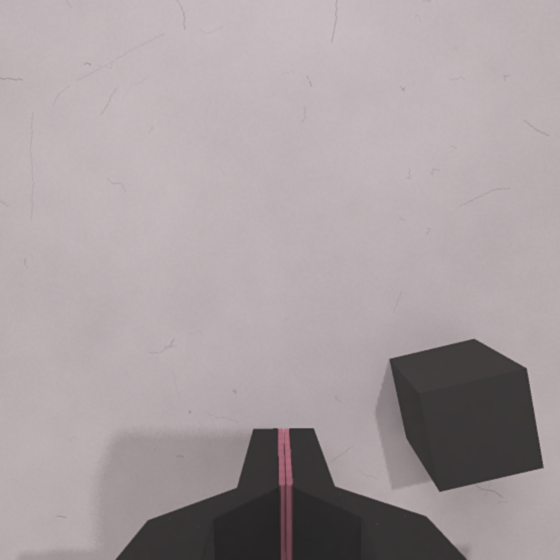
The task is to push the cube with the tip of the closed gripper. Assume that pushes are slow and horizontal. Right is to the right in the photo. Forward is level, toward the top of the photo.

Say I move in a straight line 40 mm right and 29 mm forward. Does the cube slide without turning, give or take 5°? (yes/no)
no

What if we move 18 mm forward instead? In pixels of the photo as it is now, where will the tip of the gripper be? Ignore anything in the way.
(283, 403)

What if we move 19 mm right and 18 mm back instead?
(355, 533)
